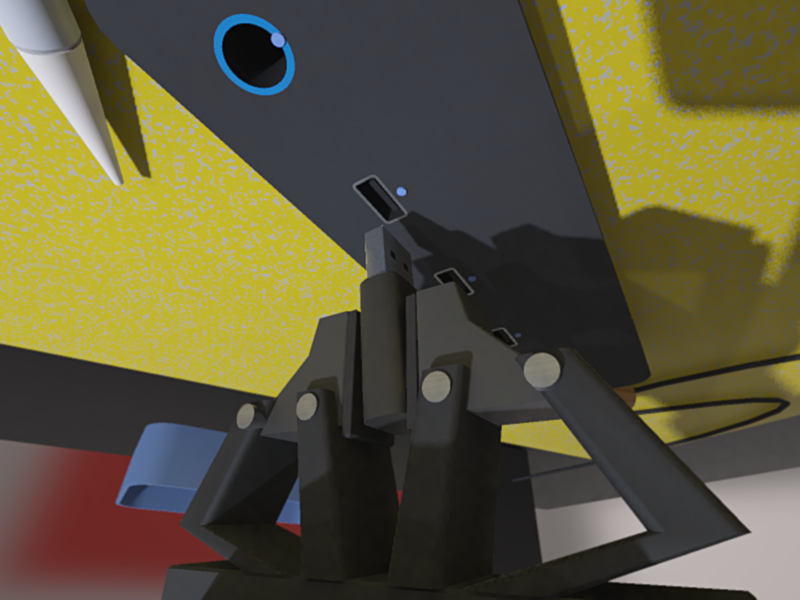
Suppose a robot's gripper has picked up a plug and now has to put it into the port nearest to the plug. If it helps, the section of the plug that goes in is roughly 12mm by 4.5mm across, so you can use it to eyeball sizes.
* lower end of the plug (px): [388, 243]
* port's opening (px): [381, 200]
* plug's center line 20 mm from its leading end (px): [394, 325]
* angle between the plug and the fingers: 5.8 degrees
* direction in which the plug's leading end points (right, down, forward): [-0.07, -0.85, 0.51]
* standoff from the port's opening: 9 mm
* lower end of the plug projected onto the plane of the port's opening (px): [390, 215]
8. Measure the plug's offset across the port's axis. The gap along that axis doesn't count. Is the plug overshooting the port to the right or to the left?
right
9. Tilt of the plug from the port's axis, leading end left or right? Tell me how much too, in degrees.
6.0 degrees left
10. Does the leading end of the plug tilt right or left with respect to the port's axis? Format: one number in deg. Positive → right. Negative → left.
-6.0
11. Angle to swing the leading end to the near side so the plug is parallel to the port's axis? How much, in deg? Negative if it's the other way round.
-2.7
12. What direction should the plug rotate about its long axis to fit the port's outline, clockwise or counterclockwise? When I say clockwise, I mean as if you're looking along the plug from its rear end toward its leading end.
counterclockwise
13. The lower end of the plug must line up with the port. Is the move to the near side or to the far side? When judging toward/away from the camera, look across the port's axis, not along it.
near side
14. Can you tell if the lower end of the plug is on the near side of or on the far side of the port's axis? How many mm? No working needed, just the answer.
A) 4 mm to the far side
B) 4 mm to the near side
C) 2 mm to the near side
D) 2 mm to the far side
A
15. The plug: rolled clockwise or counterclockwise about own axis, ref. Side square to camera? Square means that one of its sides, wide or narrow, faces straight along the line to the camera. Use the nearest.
counterclockwise
